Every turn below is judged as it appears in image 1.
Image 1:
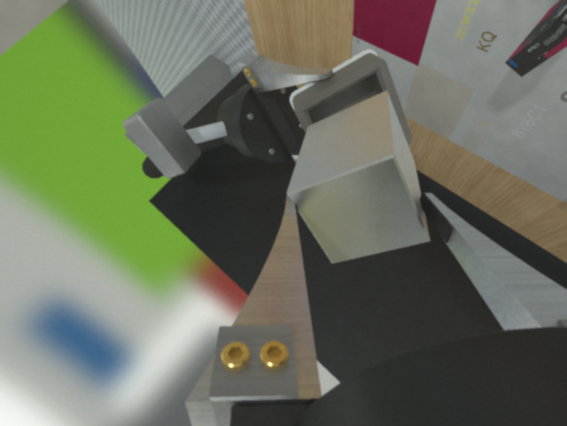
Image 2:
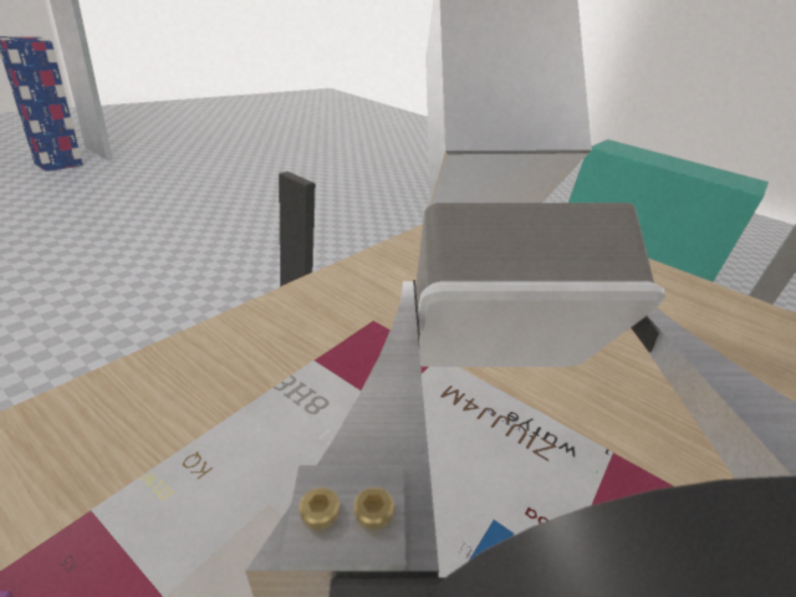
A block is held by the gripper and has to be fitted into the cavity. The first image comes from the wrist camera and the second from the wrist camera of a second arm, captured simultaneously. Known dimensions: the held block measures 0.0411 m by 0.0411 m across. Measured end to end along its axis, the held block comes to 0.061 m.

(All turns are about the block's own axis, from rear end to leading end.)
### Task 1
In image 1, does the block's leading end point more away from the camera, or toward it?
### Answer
away

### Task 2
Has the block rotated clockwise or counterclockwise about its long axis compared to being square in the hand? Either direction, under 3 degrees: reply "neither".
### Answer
counterclockwise
